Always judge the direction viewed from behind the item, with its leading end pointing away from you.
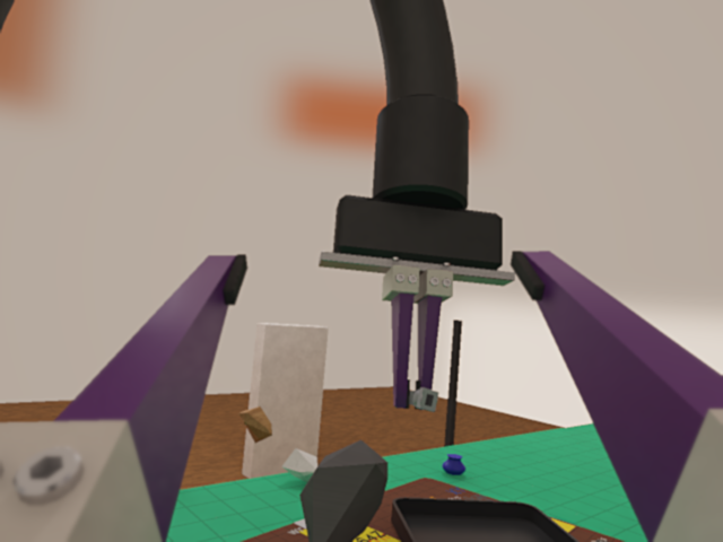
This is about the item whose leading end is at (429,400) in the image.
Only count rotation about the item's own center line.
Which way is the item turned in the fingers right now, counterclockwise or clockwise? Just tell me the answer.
counterclockwise
